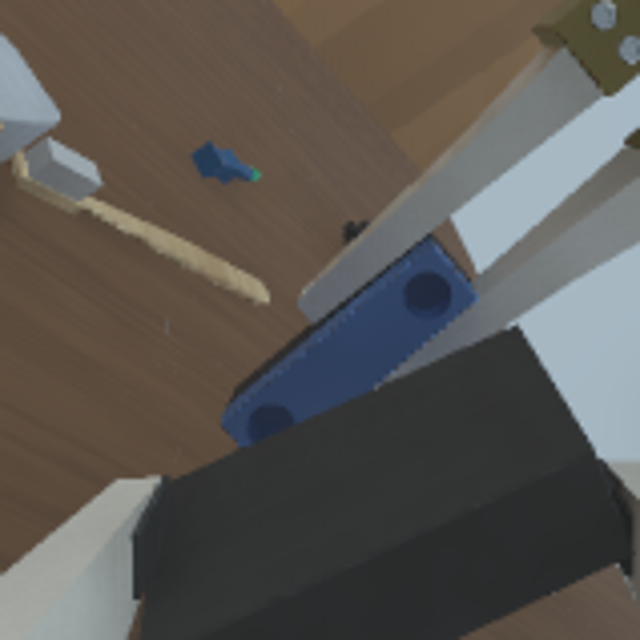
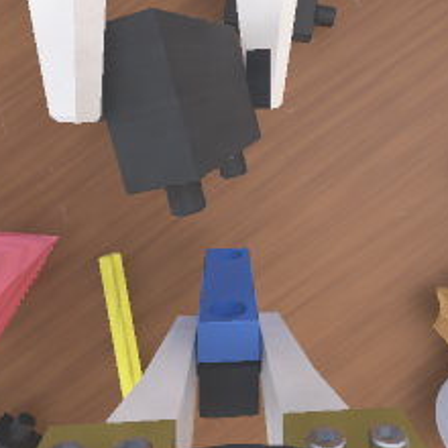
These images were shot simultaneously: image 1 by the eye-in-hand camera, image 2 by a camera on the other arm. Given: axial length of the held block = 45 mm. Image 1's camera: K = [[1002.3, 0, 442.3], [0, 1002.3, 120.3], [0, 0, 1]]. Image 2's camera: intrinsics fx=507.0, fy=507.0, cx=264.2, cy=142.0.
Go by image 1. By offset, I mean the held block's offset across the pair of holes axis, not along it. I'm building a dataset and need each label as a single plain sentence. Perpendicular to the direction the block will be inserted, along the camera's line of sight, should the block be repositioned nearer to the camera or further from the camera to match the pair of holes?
It should be repositioned nearer to the camera.
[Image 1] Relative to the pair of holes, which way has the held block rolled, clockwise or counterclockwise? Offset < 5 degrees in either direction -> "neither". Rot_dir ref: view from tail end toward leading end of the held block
Clockwise
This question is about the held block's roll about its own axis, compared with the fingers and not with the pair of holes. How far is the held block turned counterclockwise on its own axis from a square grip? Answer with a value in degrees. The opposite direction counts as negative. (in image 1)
21
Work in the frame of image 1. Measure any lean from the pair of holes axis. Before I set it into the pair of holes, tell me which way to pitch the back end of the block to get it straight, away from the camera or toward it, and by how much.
Toward the camera by 10°
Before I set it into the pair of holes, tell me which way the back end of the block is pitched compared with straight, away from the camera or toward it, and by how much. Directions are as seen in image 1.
Away from the camera by 10°
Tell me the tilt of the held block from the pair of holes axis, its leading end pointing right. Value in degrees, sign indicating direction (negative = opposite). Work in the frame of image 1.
-8
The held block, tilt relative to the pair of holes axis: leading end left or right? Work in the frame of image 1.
Left
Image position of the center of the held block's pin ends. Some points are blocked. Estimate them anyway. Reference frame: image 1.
(356, 418)
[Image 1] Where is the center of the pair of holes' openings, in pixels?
(349, 361)
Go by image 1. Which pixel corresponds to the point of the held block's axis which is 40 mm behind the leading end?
(390, 581)
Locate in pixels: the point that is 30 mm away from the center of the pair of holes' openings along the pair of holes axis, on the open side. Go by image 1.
(343, 415)
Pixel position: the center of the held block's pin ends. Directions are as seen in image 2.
(215, 191)
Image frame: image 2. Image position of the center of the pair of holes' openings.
(227, 278)
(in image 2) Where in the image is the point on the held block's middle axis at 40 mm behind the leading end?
(177, 45)
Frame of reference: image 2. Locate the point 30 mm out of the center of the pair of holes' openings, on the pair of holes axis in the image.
(226, 170)
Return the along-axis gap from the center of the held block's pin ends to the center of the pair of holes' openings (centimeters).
2.45 cm
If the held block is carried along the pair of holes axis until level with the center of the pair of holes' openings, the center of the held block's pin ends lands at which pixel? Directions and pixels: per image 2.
(216, 278)
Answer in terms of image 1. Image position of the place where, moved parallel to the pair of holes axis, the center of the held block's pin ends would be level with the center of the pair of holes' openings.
(359, 373)
